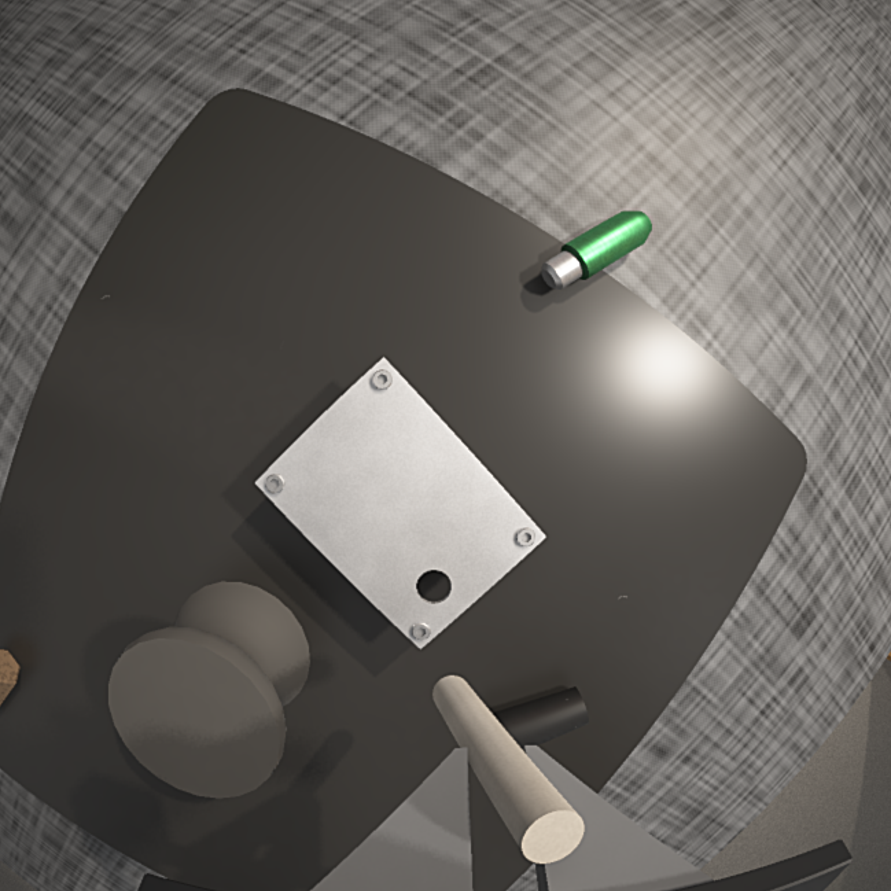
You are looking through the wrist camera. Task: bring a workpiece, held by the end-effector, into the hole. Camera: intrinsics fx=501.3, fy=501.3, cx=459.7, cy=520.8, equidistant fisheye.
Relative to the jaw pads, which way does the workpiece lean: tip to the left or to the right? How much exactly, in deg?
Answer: 13 deg left
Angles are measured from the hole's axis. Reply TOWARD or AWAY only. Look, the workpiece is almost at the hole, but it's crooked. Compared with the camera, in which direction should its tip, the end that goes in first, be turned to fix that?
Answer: TOWARD
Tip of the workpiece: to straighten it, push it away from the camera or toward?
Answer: Toward
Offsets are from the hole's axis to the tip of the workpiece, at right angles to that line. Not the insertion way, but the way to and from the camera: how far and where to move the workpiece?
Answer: 22.4 mm closer to the camera
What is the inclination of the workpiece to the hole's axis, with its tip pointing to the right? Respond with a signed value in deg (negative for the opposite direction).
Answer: -9
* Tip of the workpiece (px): (451, 693)
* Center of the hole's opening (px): (433, 586)
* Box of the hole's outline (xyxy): [415, 569, 451, 603]
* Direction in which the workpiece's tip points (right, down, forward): [-0.24, -0.01, 0.97]
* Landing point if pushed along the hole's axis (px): (442, 643)
